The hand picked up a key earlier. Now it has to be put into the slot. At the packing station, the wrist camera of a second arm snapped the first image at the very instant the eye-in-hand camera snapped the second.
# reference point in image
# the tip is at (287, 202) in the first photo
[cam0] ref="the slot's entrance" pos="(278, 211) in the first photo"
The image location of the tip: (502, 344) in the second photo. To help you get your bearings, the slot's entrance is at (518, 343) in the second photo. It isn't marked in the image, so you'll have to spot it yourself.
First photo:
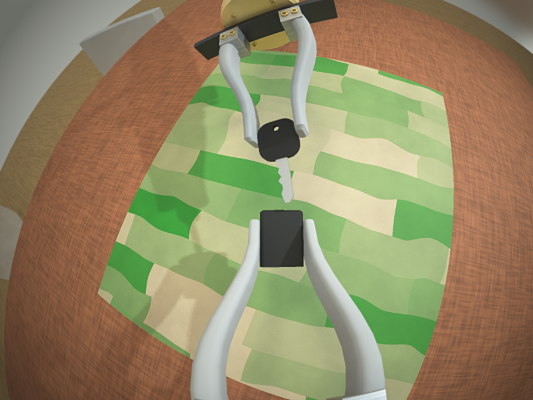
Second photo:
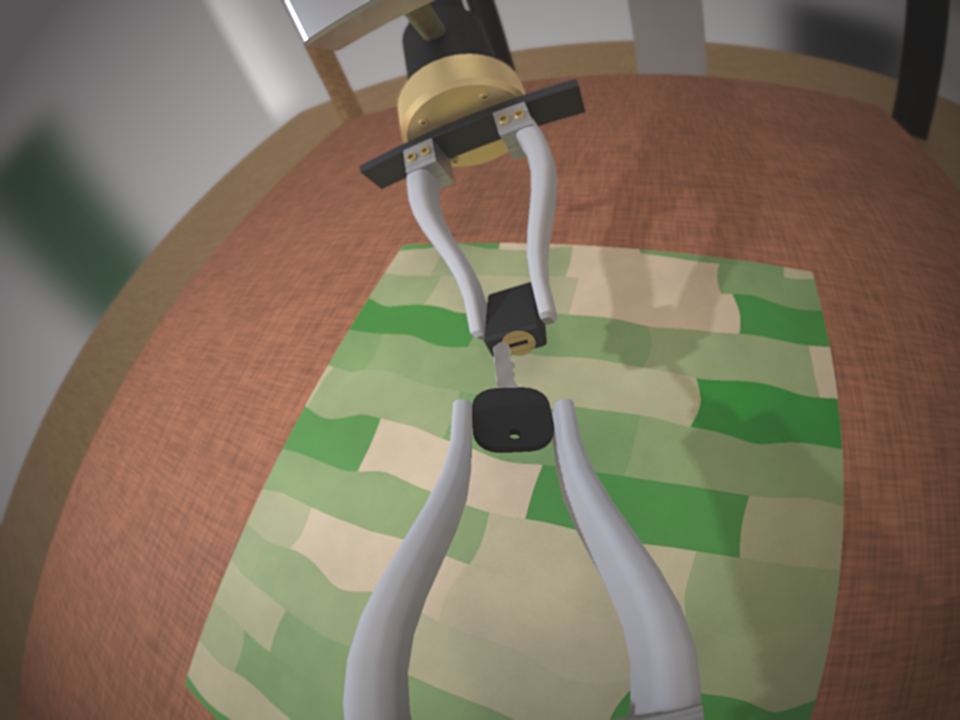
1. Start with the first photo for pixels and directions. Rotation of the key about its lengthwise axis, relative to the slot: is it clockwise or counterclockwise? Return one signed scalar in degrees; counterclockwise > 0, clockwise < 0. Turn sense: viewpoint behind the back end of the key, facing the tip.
-22.7
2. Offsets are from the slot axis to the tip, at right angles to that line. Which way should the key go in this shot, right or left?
It should go left.
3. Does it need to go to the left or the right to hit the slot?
left
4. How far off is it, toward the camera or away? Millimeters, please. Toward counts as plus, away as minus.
+5 mm
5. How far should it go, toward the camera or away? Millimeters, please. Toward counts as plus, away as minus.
-5 mm
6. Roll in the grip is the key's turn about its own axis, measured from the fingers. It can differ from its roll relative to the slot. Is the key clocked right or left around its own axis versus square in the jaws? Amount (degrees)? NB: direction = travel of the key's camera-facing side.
0.1° right
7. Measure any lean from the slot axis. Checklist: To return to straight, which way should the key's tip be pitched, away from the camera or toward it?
The tip should be pitched 2.9° toward the camera.
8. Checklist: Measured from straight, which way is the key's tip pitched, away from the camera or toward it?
The tip is pitched 2.9° away from the camera.
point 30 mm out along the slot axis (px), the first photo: (278, 164)
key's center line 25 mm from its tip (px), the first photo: (281, 161)
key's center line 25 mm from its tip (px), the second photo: (508, 387)
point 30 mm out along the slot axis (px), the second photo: (518, 399)
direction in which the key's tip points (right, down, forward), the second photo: [-0.04, -0.66, 0.75]
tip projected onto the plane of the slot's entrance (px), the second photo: (502, 337)
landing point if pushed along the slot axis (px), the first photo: (288, 210)
